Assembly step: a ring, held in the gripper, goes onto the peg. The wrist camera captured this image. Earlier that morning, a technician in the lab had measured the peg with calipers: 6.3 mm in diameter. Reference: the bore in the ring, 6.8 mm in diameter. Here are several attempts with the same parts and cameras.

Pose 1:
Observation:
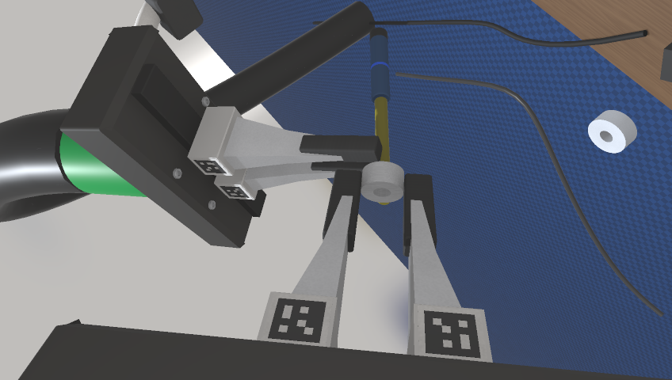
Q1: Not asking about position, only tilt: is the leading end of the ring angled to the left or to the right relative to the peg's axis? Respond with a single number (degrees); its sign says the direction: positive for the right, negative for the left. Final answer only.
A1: 5
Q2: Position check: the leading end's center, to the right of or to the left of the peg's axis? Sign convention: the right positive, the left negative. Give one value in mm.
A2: 0.0
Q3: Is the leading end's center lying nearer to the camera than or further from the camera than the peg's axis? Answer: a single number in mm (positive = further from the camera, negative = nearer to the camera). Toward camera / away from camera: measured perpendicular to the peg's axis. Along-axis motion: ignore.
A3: -27.5

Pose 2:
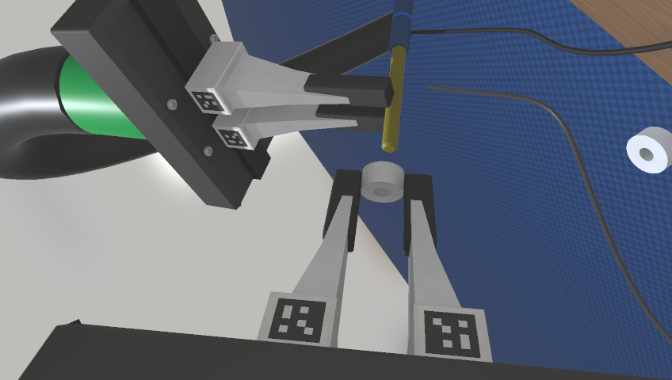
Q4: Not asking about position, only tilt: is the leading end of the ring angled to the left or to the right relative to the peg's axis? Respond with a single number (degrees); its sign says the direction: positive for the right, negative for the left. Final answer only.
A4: -2
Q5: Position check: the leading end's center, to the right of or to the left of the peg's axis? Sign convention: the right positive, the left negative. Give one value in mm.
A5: -1.5
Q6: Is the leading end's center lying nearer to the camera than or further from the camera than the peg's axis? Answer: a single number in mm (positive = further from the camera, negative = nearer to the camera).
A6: 3.3

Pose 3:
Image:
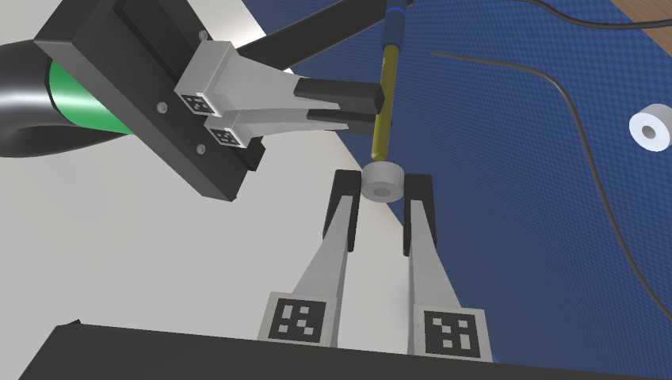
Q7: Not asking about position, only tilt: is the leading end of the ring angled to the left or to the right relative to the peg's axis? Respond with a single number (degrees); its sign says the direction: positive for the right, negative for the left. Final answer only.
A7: -2
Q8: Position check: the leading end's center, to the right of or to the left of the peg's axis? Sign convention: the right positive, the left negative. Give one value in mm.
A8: 2.3
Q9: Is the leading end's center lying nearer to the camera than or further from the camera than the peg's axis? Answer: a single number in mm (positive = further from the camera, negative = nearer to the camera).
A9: 1.2

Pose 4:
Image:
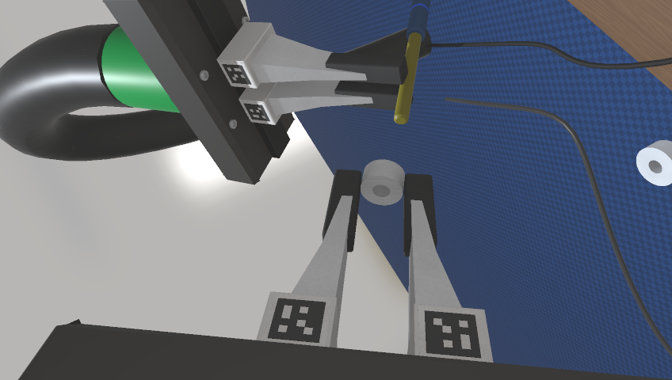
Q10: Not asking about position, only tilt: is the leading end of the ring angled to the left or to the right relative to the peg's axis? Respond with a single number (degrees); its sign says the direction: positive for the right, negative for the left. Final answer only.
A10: 0
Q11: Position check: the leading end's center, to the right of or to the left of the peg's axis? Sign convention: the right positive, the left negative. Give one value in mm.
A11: -2.7
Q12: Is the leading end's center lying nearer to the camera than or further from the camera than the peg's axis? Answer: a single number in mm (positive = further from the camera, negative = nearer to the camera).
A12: -0.8

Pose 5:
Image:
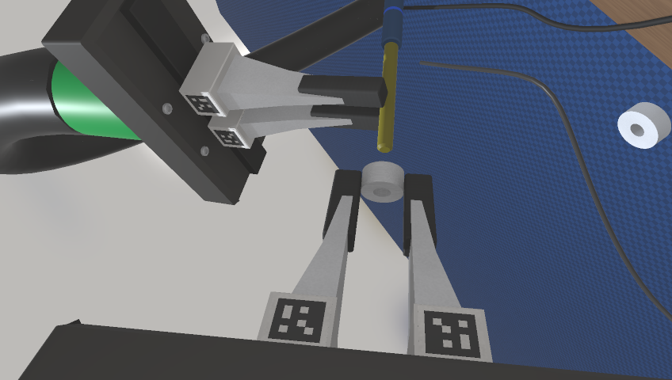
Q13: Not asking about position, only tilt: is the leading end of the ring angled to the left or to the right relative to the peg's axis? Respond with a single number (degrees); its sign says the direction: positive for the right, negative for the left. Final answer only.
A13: 0
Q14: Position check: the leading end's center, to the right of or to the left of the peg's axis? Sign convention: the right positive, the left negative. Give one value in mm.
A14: 0.0
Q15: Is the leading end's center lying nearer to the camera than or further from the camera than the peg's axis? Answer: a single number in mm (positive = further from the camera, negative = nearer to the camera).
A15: 0.0

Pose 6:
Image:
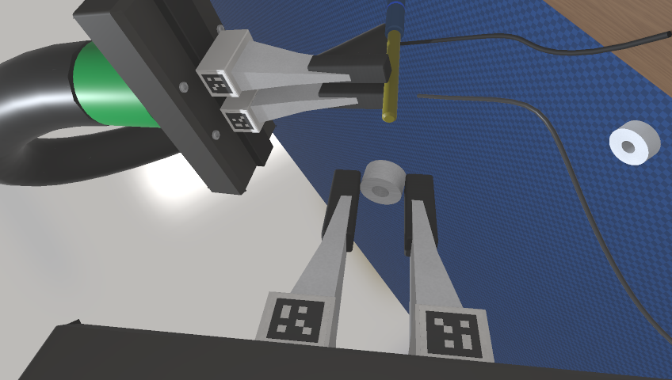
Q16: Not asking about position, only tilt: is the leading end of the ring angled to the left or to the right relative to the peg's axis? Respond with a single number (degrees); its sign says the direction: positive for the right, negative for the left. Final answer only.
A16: 11
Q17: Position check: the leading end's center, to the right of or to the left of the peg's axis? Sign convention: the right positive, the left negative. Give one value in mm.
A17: 0.1
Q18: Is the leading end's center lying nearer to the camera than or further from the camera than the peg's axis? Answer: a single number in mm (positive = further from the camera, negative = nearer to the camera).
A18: 0.0

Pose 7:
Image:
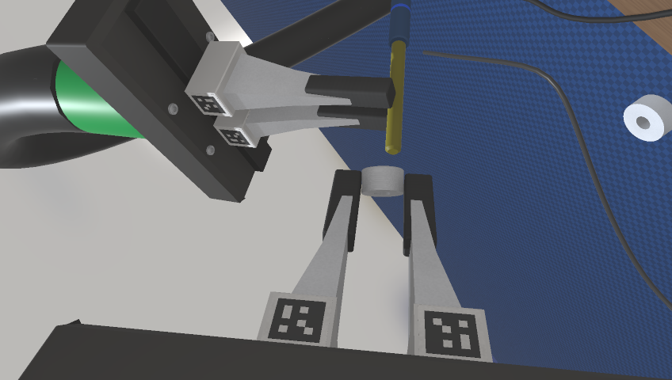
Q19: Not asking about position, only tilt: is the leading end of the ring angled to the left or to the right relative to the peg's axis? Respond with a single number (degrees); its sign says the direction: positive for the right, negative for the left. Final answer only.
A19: -4
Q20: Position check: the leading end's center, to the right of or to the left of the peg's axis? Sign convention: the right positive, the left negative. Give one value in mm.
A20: -3.6
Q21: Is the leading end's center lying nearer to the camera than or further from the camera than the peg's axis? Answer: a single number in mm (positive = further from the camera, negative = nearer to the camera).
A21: -1.3

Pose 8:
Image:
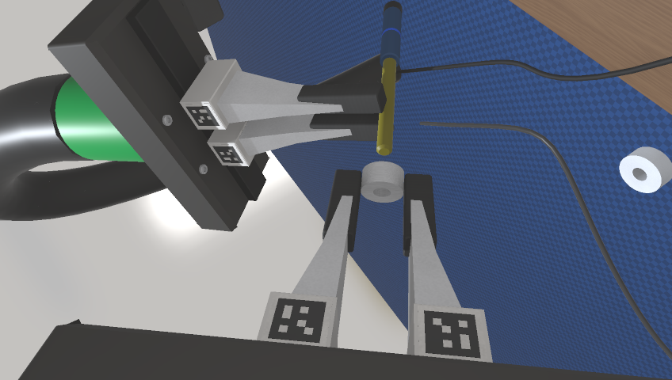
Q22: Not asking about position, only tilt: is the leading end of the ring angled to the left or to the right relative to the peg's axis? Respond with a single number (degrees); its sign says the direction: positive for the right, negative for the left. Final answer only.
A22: 0
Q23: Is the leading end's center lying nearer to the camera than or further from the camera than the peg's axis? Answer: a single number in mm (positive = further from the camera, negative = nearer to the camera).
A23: 3.3
